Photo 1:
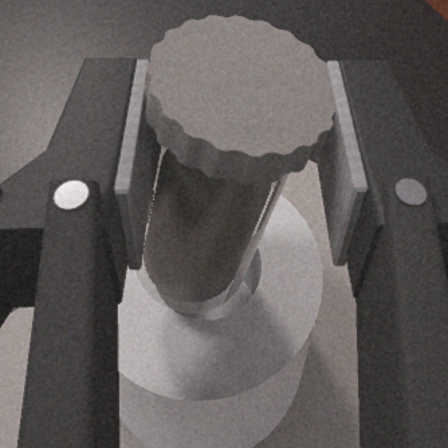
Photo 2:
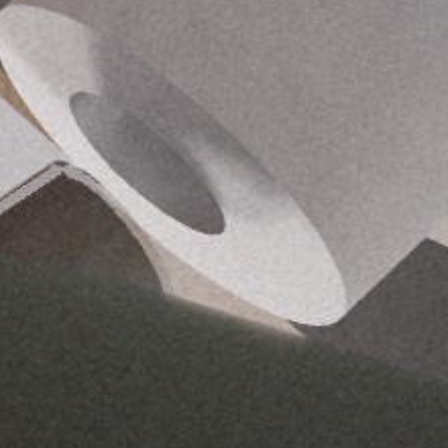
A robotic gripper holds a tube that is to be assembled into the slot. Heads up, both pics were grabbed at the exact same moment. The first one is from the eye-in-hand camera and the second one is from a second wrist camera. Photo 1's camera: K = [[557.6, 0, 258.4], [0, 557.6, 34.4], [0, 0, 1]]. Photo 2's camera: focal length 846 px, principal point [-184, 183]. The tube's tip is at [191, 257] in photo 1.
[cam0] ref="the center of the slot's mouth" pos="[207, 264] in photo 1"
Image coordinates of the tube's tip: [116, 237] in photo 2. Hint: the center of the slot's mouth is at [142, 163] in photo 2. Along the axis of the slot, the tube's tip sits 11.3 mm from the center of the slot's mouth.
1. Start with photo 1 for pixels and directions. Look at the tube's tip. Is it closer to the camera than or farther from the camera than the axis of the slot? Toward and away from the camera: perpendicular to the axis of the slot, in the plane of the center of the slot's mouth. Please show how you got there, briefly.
Photo 1: tip at [191, 257], slot at [207, 264]
Photo 2: tip at [116, 237], slot at [142, 163]
Let g be the gap along the axis, d the offset away from photo 1's camera, and s the offset to the right in photo 1
s ≈ -4.3 mm
In photo 1 it looks 1.8 mm out along the axis: 0.47 g + 0.88 d + 0.02 s = 1.8
In photo 2 it looks 10.0 mm out along the axis: 0.96 g + 0.27 d - 0.05 s = 10.0
Solving: g = 11.3 mm, d = -3.9 mm
=> Closer

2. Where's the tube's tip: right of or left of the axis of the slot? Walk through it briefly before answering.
Tip at [191, 257], slot at [207, 264]
Gap along the axis ≈ 11.3 mm
Pushed straight in, it lands at [191, 279]
Its miss has a component of 16.2 px left
Scale that way ≈ 3.75 px/mm
Offset = 16.2 / 3.75 = 4.3 mm
=> Left

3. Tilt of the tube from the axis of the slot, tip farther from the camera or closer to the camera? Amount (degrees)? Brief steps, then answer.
If it were straight, the tube would be seen about 29° from end-on
It's seen about 29° from end-on
Its back end leans 29 - 29 = 0°
=> 0°

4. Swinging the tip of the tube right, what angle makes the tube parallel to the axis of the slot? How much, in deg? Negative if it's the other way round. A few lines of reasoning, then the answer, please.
Tip at [191, 257]
50 mm back along its center line: [229, 129]
If it were straight, that would be at [185, 125]
The difference has a component of 44.1 px right
At about 5.11 px/mm, that's 44.1 / 5.11 = 8.6 mm
Its back end leans asin(8.6 / 50) = 10° that way, so its tip points left
=> +10
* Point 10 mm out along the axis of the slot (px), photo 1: [207, 244]
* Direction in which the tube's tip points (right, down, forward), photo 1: [-0.23, 0.75, 0.62]
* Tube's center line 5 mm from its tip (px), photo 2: [88, 256]
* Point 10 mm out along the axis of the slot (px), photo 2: [94, 210]
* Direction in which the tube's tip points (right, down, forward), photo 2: [0.83, -0.55, 0.01]
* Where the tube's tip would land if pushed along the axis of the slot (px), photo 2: [173, 183]
